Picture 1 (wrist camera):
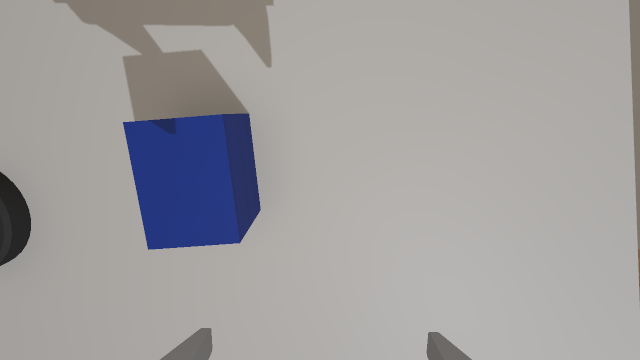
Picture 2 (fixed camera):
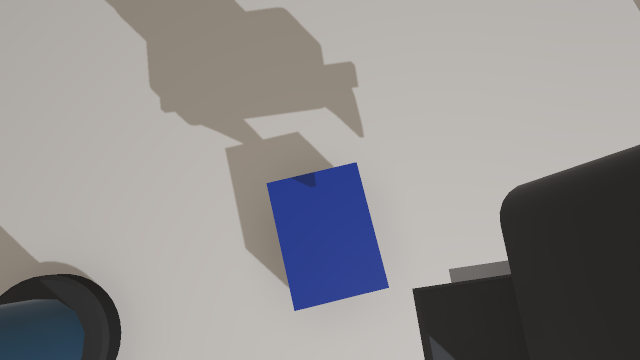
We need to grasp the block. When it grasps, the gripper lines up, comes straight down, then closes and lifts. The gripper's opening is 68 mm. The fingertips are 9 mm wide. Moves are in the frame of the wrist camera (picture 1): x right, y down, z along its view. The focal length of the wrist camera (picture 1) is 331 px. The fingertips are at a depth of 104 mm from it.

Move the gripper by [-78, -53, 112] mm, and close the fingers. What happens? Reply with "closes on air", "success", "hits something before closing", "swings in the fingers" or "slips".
success

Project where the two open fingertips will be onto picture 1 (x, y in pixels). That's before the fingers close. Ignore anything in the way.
[148, 175] and [252, 177]
